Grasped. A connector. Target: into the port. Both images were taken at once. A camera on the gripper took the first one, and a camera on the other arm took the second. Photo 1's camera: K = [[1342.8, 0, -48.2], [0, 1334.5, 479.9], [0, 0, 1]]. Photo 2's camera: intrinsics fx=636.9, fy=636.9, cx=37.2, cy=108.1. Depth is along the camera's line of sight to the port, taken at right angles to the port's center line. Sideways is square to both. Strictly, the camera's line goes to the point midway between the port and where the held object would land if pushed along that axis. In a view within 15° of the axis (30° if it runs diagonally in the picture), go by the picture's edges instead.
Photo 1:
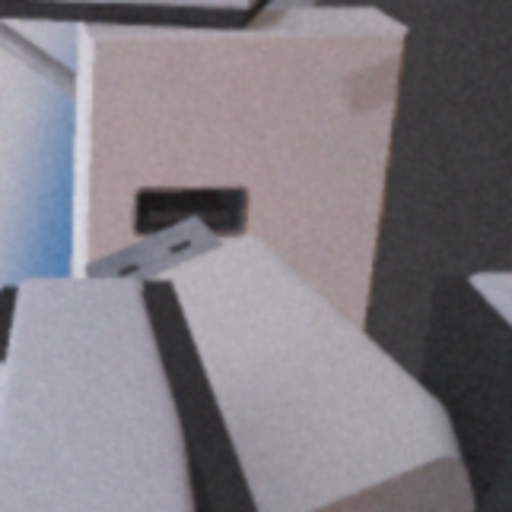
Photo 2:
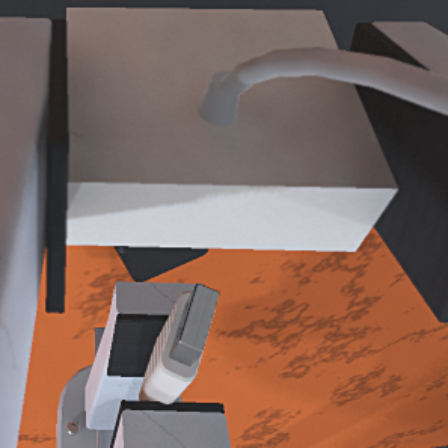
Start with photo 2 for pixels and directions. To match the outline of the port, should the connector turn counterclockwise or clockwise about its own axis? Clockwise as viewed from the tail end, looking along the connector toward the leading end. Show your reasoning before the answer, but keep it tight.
Across its leading end, its midline runs from (187, 311) to (211, 321)
Matched to the port, that would run from (187, 315) to (212, 316)
So it's rolled about 22° counterclockwise
Final answer: clockwise
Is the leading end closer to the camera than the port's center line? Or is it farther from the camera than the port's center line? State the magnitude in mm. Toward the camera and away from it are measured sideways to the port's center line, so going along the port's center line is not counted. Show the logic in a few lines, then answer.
Photo 2: leading end at (199, 316), port at (197, 179)
Photo 1: leading end at (146, 259), port at (190, 211)
Let g be the gap along the axis, d the offset away from photo 2's camera, and s the offset to the right in photo 2
s ≈ 7.4 mm
In photo 2 it looks 24.0 mm out along the axis: 0.62 g - 0.78 d + 0.04 s = 24.0
In photo 1 it looks -5.7 mm across the axis (right is positive): 1.0 d + 0.08 s = -5.7
Solving: g = 30.3 mm, d = -6.3 mm
Final answer: 6.3 mm closer
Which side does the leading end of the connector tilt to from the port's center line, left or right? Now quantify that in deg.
3 degrees right
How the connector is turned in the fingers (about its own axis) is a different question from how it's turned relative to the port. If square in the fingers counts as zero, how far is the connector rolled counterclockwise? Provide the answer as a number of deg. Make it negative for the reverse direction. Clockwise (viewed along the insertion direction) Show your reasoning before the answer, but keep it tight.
Across its leading end, its midline runs from (187, 311) to (211, 321)
Square in the fingers, that would run from (187, 315) to (212, 316)
So it's rolled about 22° counterclockwise
Final answer: 22
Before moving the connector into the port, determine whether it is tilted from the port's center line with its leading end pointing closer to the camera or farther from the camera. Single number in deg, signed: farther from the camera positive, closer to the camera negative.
-8
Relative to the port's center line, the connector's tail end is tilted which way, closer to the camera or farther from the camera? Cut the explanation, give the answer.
farther
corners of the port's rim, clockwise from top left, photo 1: (137, 190), (245, 189), (242, 232), (135, 233)
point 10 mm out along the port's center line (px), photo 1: (202, 237)
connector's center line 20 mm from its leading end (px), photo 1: (206, 335)
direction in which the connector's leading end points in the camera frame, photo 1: [-0.13, -0.47, 0.87]
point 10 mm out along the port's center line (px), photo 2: (187, 214)
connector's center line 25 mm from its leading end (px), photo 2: (177, 350)
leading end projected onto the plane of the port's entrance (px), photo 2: (234, 227)
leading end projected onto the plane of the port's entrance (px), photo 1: (118, 177)
